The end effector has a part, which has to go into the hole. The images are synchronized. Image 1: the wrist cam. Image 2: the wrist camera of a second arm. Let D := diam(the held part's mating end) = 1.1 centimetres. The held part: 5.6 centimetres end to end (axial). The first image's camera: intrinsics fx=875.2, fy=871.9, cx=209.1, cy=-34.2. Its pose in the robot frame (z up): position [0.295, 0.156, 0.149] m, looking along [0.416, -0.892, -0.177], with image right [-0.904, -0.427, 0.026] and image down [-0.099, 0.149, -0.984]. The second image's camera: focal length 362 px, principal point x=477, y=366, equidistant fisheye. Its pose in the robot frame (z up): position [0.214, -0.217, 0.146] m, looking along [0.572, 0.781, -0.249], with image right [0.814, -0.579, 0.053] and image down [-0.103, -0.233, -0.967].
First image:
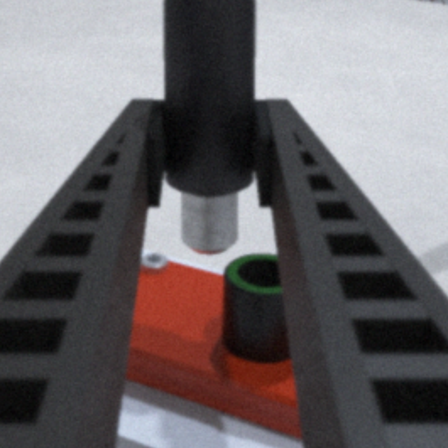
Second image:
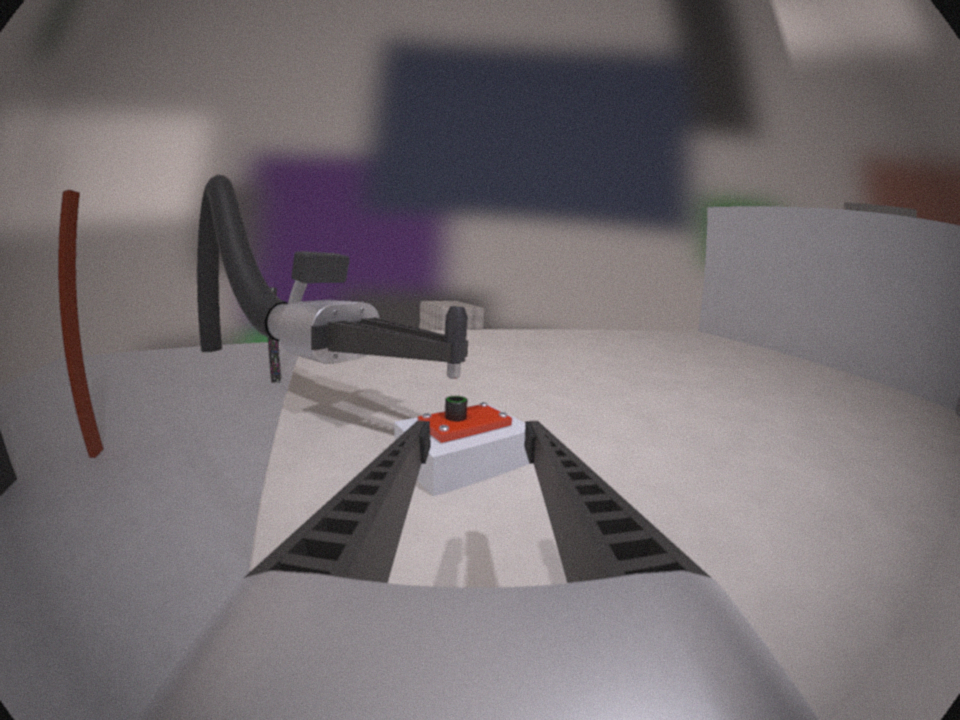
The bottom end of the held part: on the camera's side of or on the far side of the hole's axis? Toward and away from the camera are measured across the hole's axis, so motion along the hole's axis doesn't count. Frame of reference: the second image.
Far side
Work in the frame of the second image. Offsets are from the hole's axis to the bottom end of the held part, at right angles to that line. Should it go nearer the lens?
Yes
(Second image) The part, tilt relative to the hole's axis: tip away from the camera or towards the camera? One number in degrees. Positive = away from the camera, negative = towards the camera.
-1
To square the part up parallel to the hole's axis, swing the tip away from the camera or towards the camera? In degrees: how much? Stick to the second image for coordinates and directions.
Away, 1°
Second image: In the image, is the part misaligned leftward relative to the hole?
Yes
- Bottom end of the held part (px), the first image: x=209, y=244
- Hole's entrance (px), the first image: x=265, y=273
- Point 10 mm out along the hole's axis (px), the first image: x=266, y=228
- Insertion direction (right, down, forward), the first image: [-0.03, 0.98, 0.18]
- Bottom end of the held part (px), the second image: x=453, y=377
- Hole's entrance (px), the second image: x=456, y=399
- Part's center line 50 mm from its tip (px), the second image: x=456, y=314
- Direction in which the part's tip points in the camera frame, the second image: [-0.07, 0.97, 0.23]
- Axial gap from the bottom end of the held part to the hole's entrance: 11.8 mm
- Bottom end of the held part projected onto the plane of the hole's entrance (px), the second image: x=452, y=392
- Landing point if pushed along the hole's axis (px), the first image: x=208, y=300
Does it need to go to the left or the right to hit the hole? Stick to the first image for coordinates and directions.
right
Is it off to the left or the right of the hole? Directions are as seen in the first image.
left
